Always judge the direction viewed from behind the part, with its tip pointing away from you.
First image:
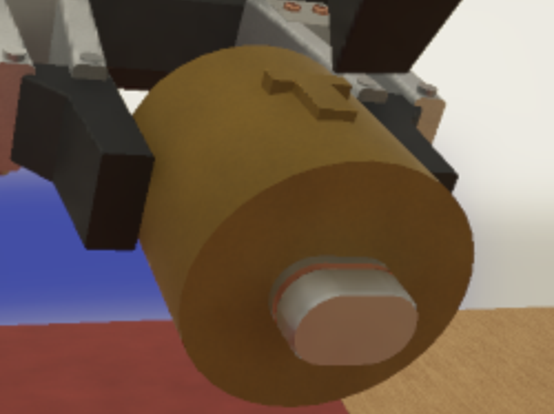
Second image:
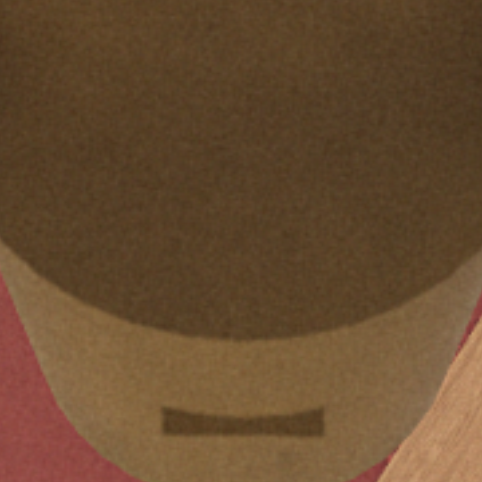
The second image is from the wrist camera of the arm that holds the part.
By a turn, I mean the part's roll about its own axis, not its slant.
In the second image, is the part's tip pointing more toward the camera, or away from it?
Away
